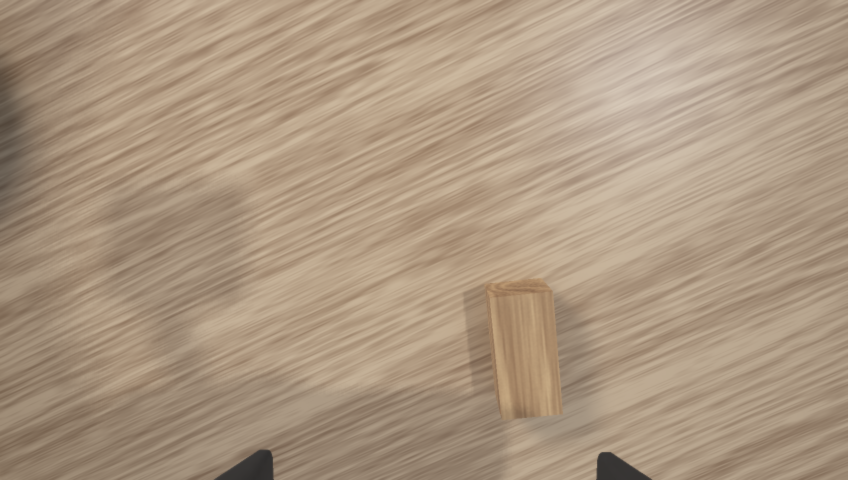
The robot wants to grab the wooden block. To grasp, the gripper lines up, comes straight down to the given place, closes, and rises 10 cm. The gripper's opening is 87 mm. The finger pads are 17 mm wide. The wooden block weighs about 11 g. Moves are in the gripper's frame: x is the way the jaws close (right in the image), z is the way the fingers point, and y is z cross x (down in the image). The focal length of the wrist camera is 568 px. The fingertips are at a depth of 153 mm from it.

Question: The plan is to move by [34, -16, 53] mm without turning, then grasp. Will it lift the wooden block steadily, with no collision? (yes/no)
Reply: yes

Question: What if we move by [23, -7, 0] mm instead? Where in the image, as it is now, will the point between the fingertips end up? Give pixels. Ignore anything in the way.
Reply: [519, 454]
